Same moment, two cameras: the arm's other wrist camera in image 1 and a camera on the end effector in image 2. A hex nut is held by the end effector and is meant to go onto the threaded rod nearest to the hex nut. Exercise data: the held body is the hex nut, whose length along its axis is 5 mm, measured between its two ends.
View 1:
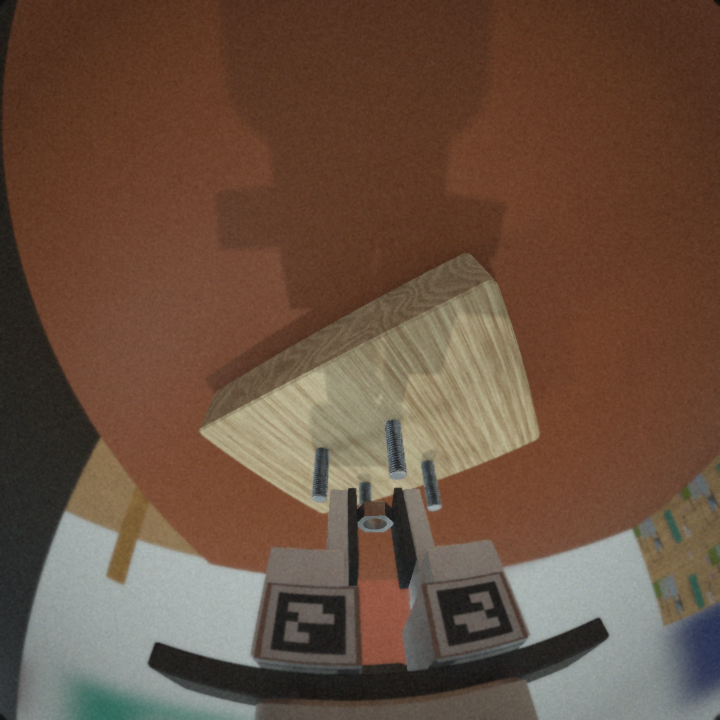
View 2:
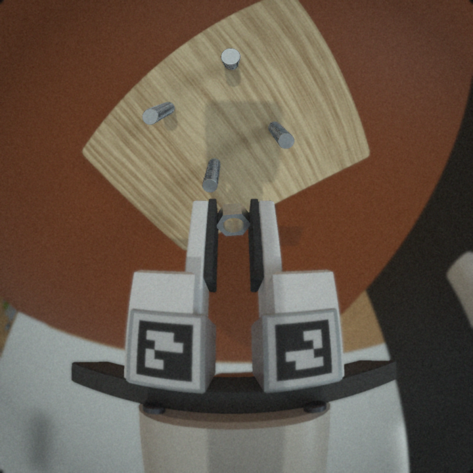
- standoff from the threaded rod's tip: 13.6 mm
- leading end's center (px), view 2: [232, 214]
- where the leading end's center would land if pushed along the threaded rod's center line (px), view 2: [232, 193]
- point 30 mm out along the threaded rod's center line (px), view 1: [407, 563]
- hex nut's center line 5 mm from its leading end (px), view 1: [374, 524]
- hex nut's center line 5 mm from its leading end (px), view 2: [233, 225]
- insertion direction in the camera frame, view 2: [-0.01, -0.67, 0.74]
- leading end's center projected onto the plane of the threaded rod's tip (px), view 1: [372, 470]

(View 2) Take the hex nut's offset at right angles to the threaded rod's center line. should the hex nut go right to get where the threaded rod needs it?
no

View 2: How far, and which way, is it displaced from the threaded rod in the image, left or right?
9.0 mm right
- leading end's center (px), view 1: [374, 509]
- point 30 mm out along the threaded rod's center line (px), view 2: [199, 241]
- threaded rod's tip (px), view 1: [398, 475]
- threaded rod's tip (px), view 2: [209, 186]

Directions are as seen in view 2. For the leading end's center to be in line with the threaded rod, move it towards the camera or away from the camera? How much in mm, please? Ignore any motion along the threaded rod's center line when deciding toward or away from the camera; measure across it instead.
2.3 mm towards

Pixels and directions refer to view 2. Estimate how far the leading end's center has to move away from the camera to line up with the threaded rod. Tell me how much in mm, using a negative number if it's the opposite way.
-2.3

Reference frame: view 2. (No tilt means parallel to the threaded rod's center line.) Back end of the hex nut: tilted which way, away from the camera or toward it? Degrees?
Away from the camera, 8°

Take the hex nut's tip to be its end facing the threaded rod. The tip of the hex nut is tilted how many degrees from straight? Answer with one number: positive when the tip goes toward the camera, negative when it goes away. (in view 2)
+8°
